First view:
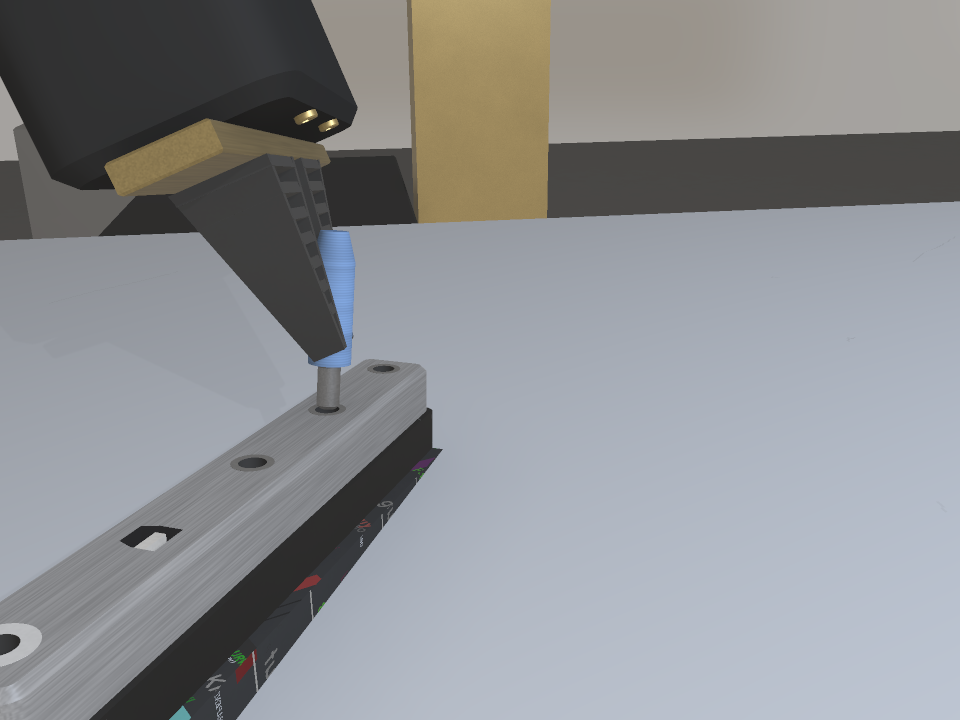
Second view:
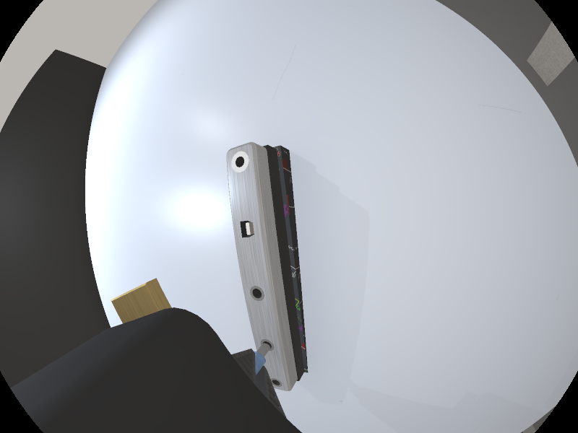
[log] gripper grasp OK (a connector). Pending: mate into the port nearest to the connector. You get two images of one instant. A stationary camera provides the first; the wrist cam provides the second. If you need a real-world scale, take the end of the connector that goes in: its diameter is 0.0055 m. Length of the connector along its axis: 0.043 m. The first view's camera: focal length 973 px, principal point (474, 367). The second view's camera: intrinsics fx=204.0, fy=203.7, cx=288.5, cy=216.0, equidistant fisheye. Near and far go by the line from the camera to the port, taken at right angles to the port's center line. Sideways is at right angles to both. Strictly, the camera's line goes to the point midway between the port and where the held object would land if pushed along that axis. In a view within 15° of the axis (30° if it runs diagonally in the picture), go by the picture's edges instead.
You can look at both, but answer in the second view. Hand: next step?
Tilt the connector's tail end 3.3 deg left and 5.8 deg towards the camera, pivoting on its tip. Then slide it straight in.
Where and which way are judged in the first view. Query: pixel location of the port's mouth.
(327, 409)
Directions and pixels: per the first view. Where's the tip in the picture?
(327, 407)
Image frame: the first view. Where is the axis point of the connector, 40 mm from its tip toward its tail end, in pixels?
(334, 241)
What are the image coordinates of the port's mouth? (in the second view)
(267, 345)
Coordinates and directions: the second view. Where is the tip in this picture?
(266, 345)
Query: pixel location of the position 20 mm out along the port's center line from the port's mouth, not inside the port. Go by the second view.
(249, 364)
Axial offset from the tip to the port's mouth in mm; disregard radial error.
0.4 mm
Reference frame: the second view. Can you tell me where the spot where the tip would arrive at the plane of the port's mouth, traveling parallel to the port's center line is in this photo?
(267, 345)
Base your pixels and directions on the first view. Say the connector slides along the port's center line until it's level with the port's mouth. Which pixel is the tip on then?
(327, 409)
